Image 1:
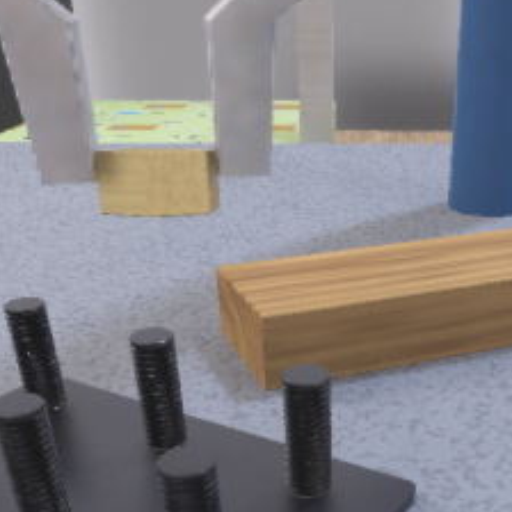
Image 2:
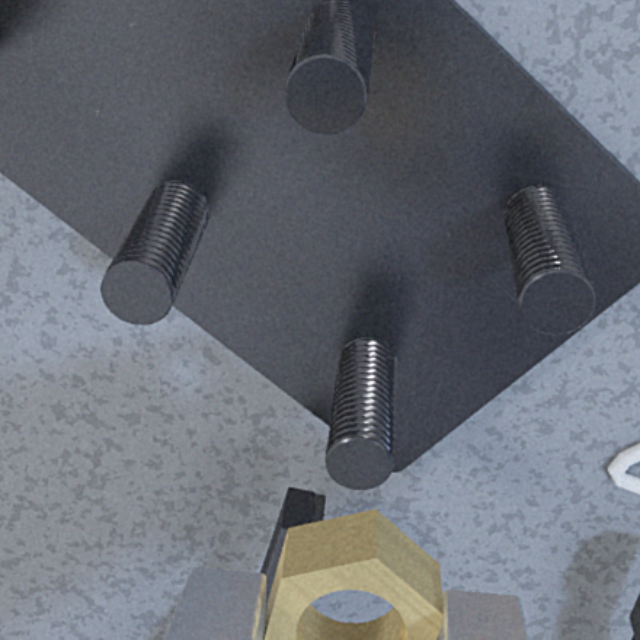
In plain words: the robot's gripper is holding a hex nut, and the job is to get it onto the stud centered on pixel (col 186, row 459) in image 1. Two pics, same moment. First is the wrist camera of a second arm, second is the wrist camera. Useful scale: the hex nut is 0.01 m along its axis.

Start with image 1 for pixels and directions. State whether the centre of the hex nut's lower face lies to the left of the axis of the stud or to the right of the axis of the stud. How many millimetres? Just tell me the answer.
Right, 1.4 mm
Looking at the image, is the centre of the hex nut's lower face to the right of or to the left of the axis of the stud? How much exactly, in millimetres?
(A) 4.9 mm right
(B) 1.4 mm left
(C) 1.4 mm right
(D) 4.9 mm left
C
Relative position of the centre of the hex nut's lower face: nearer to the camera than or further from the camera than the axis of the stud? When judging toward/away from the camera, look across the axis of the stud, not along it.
Further
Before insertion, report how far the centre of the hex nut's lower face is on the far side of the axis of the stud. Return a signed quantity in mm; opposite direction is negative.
16.6
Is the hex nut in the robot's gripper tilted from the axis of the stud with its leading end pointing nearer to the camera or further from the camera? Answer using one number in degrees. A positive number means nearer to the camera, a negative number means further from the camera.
9
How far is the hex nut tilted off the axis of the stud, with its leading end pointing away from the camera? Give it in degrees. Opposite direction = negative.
-9
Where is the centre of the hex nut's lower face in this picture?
(162, 211)
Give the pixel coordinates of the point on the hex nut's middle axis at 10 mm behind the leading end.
(157, 151)
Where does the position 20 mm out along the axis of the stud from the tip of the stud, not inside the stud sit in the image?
(174, 365)
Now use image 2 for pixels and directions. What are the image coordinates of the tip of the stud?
(358, 465)
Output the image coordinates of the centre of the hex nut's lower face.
(353, 580)
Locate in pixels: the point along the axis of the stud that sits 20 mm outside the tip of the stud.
(351, 549)
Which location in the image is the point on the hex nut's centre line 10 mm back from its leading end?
(351, 634)
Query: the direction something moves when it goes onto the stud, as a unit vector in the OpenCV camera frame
[0.07, -0.49, 0.87]
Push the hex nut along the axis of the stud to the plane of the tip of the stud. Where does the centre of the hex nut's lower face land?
(368, 385)
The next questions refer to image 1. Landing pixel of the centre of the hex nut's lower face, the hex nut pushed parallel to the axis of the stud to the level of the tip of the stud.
(188, 419)
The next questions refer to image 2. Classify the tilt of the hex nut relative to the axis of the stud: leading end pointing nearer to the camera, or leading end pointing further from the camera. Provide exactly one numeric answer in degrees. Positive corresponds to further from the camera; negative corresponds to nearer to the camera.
9
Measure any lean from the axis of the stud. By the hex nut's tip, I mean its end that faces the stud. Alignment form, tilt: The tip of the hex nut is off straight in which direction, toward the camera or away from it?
The tip is off straight by 9° away from the camera.
